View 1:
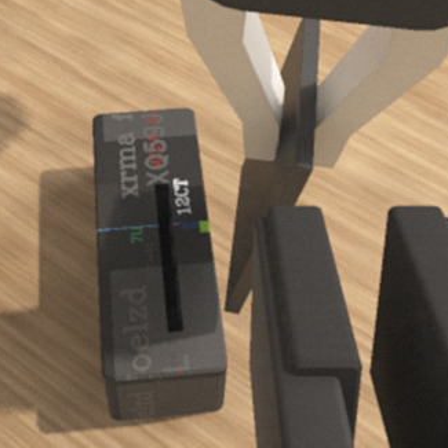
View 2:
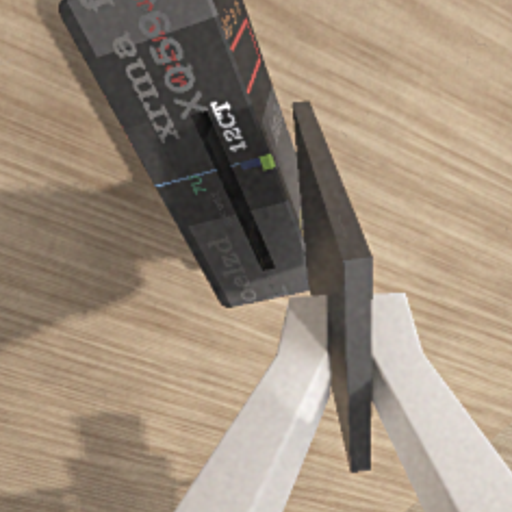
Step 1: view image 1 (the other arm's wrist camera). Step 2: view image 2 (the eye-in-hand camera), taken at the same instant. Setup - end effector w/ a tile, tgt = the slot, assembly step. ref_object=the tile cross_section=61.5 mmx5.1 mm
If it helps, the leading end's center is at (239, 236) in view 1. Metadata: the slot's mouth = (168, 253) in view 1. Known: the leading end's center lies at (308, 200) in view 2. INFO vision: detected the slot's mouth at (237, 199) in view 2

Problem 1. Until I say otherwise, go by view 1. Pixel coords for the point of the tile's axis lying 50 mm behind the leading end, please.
(277, 152)
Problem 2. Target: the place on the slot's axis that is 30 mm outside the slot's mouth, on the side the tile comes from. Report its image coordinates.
(167, 208)
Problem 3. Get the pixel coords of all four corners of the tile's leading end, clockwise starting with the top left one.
(241, 167), (254, 170), (238, 315), (223, 311)
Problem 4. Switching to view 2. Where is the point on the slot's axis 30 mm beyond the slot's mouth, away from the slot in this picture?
(223, 250)
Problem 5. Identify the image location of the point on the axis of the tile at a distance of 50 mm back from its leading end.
(333, 291)
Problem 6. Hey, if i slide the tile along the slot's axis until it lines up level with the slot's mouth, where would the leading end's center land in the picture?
(309, 185)
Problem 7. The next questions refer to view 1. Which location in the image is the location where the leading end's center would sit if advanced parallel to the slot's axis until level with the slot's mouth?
(238, 250)
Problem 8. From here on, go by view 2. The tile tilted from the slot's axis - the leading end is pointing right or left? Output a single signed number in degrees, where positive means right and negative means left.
-9
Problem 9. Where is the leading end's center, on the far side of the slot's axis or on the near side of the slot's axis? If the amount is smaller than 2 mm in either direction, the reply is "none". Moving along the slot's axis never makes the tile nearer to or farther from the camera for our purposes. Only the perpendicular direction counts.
near side
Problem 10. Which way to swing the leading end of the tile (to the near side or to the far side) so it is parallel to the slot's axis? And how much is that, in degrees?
near side, 5 degrees
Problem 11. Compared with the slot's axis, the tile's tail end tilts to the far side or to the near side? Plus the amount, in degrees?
near side, 5 degrees
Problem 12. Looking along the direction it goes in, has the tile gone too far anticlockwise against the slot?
No
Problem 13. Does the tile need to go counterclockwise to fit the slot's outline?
Yes
